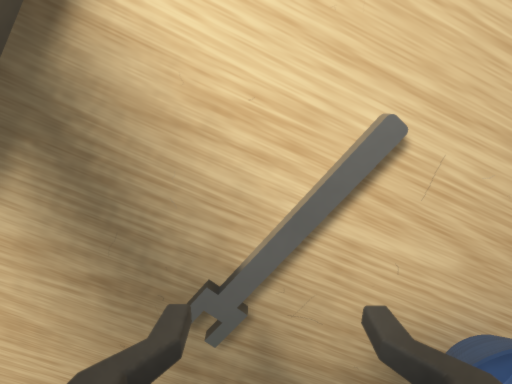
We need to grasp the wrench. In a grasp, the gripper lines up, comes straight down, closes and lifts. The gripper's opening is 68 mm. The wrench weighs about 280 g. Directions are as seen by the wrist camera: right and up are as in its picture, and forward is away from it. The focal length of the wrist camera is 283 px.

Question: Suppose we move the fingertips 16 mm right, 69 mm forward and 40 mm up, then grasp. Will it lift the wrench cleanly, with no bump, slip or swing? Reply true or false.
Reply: false

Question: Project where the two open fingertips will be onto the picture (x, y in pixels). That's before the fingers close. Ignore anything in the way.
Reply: (240, 204) and (346, 205)
